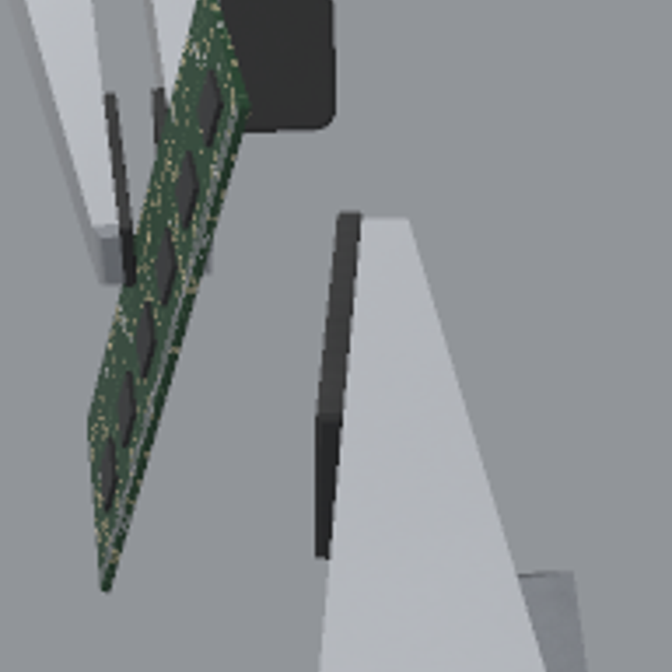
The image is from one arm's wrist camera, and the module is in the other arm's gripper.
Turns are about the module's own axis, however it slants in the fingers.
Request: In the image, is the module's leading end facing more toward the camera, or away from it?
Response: Toward
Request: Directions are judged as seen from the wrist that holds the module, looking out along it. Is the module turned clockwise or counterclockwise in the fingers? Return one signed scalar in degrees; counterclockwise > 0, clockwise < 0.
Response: 18
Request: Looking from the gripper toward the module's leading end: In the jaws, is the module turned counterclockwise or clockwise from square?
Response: Counterclockwise
